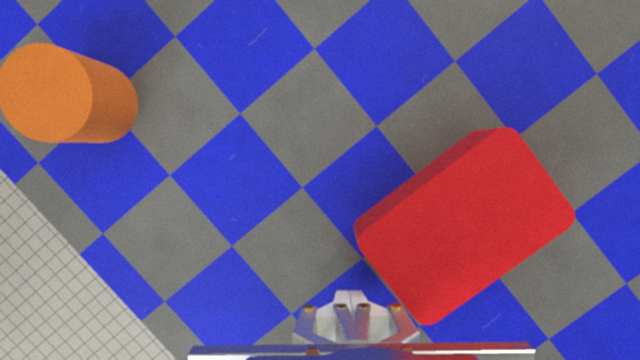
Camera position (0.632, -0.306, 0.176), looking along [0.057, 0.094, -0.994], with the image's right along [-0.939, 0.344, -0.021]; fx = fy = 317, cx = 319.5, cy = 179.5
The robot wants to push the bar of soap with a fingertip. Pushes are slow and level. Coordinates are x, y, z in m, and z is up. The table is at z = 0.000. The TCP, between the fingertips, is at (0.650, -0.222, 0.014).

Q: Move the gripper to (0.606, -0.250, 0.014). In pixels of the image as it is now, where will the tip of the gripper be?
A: (412, 230)

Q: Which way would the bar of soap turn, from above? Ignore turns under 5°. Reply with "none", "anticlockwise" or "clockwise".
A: clockwise

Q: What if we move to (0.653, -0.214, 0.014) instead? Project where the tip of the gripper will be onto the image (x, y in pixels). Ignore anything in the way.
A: (349, 319)

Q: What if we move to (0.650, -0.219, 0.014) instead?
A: (350, 309)

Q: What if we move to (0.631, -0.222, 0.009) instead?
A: (381, 290)
